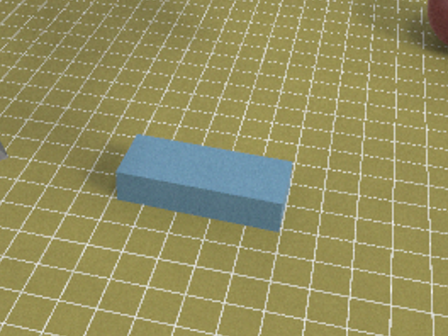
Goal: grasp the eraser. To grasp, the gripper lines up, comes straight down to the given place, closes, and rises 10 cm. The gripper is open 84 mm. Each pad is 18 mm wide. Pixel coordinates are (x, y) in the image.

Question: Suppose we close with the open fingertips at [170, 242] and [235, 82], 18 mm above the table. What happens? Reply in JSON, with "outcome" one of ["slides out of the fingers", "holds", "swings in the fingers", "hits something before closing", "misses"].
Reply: {"outcome": "misses"}
